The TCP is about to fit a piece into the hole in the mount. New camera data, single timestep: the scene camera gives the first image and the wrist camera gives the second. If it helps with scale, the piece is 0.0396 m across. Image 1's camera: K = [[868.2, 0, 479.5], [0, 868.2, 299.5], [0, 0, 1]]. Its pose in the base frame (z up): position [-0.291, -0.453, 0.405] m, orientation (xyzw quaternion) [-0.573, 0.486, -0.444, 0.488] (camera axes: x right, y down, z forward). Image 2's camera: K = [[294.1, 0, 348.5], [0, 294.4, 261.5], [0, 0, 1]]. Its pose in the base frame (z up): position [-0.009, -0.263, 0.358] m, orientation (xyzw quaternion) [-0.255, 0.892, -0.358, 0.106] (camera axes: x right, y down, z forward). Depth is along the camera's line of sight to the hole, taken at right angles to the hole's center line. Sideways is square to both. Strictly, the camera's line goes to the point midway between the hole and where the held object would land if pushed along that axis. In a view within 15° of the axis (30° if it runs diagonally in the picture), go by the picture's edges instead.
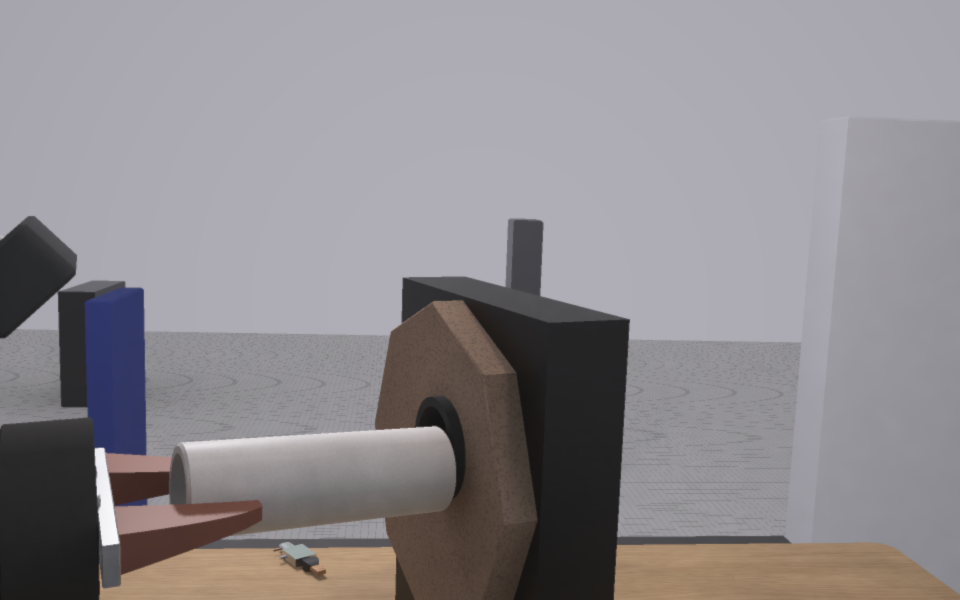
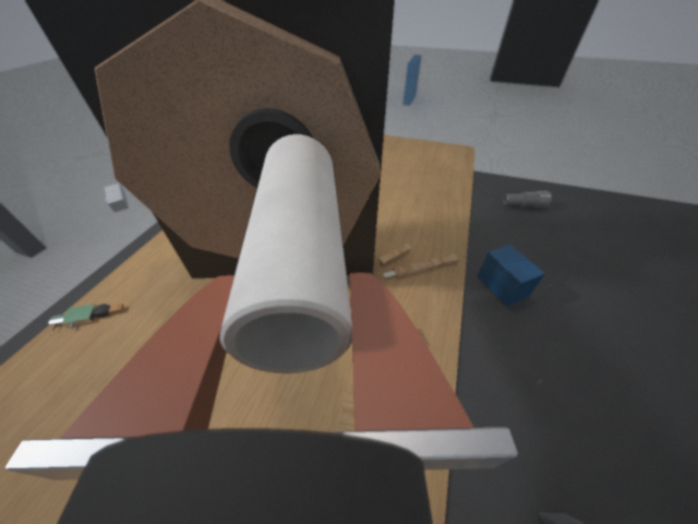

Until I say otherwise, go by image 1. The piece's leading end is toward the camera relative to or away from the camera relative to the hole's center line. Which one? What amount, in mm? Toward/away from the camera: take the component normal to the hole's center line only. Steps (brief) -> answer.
Image 1: leading end at (436, 468), hole at (433, 448)
Image 2: leading end at (299, 168), hole at (274, 157)
Let g be the gap along the axis, d the offset away from image 1's camera, and s the offset downward in image 1
s ≈ 9.7 mm
In image 1 it looks -0.4 mm out along the axis: 0.93 g + 0.37 d = -0.4
In image 2 it looks 15.6 mm across the axis (right is positive): -0.7 d + 0.72 s = 15.6
Solving: g = 4.5 mm, d = -12.3 mm
Answer: toward, 12.3 mm

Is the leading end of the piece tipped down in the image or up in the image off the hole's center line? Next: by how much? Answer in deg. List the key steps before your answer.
Leading end at (436, 468)
50 mm back along its center line: (336, 477)
If it were straight, that would be at (333, 480)
The difference has a component of 2.9 px up in the image
At about 2.27 px/mm, that's 2.9 / 2.27 = 1.3 mm
Its back end leans asin(1.3 / 50) = 1° that way, so its leading end points down in the image
Answer: down, 1°

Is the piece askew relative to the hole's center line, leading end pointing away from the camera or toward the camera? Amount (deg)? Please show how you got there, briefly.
Leading end at (436, 468)
50 mm back along its center line: (336, 477)
If it were straight, that would be at (333, 480)
The difference has a component of 2.6 px toward the camera
At about 0.61 px/mm, that's 2.6 / 0.61 = 4.3 mm
Its back end leans asin(4.3 / 50) = 5° that way, so its leading end points away from the camera
Answer: away, 5°

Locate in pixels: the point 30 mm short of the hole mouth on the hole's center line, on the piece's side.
(375, 454)

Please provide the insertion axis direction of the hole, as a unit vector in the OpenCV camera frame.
[0.90, -0.03, 0.43]

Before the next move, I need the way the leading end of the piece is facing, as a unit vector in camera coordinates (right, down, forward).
[0.86, 0.02, 0.50]

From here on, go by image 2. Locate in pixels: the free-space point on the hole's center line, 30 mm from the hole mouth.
(265, 184)

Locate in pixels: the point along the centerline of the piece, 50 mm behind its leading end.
(296, 216)

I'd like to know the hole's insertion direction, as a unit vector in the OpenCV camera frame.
[-0.02, -0.72, 0.69]

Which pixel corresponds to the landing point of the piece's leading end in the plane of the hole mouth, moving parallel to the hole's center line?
(300, 165)

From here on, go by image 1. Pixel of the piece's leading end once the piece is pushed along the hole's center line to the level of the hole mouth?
(445, 467)
